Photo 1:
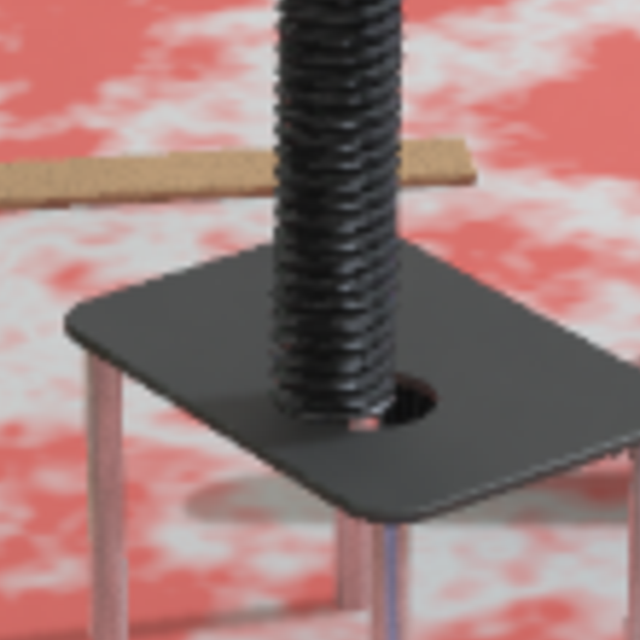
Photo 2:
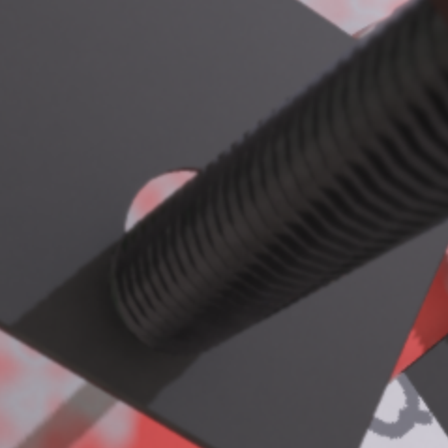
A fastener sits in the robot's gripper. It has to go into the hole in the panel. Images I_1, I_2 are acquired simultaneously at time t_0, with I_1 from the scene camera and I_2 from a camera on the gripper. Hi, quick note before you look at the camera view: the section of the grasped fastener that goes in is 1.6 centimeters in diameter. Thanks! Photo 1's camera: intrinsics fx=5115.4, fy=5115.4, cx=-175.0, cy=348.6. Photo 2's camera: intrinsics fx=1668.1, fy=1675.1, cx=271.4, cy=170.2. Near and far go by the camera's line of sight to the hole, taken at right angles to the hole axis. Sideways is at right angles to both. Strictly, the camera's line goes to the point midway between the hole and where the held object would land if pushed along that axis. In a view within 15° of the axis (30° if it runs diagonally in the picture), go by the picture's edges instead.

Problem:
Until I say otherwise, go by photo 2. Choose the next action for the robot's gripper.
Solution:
Swing the fastener's tail end 2.4° down in the image, pivoting on its tip. Move the fastener 3.1 mm up in the image and 5.4 mm away from the camera. Then push it straight in.
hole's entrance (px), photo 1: (373, 398)
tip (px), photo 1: (332, 400)
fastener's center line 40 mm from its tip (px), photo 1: (338, 101)
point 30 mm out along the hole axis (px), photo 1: (372, 181)
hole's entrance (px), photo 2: (196, 240)
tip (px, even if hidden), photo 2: (175, 284)
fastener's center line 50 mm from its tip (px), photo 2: (391, 140)
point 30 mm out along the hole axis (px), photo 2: (311, 173)
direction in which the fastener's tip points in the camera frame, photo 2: [-0.40, 0.29, 0.87]
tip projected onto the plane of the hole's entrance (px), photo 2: (170, 287)
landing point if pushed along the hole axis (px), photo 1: (332, 411)
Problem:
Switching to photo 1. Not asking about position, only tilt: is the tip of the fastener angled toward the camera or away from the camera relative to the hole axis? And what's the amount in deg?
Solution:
toward, 2.5°
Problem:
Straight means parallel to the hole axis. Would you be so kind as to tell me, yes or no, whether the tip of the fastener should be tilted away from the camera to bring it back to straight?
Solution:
Yes
